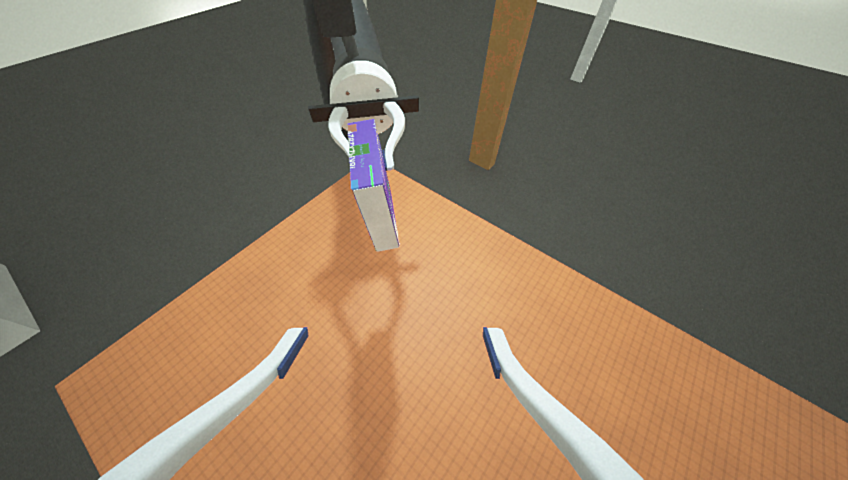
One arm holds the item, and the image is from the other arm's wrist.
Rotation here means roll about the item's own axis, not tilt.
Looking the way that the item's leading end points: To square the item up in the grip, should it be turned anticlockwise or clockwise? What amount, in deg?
anticlockwise, 4°
